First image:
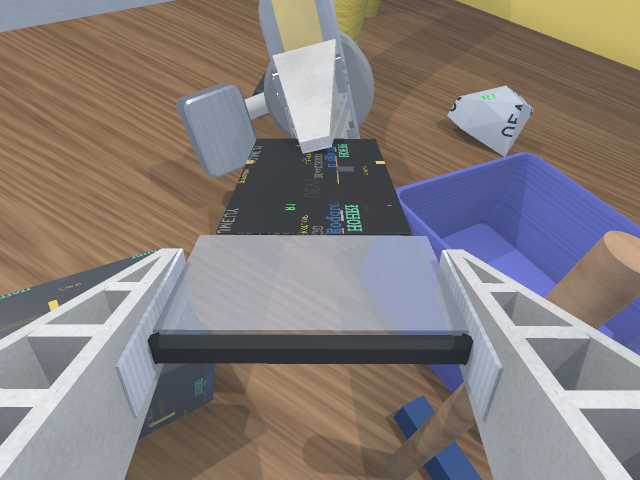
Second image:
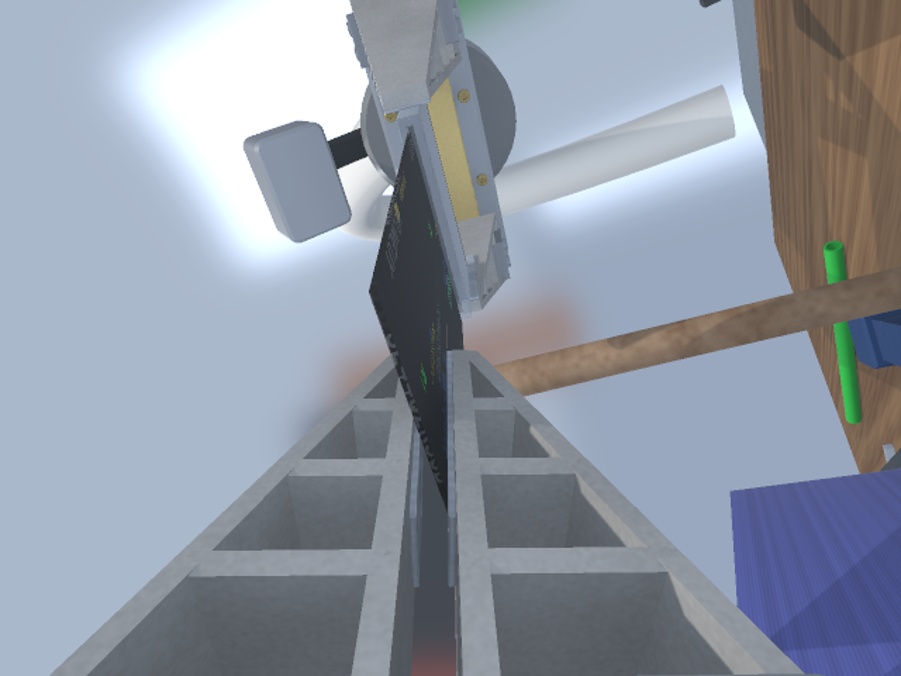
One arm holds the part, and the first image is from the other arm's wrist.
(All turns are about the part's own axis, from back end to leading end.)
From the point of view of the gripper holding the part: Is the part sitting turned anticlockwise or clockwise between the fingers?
anticlockwise
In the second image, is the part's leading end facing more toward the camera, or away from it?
away
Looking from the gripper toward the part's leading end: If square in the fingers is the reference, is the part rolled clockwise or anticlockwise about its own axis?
anticlockwise
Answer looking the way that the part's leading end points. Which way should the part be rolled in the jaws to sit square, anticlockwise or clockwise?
clockwise
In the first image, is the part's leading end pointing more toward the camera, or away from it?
toward
